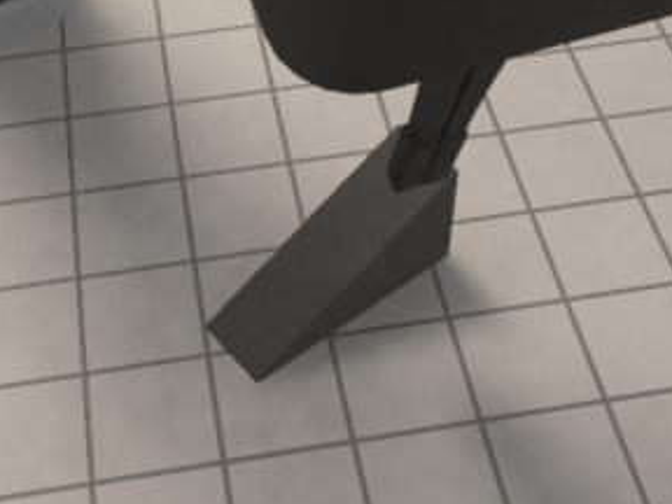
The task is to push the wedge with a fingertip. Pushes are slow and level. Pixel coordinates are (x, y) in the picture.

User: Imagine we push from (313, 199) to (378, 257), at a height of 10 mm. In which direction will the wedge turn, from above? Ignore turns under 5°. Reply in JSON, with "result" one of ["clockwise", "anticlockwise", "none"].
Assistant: {"result": "clockwise"}
